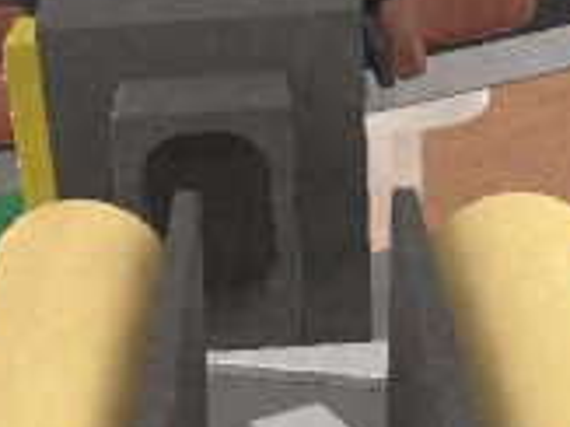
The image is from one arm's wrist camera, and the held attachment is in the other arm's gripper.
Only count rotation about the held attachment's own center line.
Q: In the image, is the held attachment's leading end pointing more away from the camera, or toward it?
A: Toward

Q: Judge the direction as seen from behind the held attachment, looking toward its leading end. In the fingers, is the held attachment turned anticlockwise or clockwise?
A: Anticlockwise

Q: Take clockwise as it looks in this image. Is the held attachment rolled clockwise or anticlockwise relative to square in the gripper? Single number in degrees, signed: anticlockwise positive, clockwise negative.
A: -9
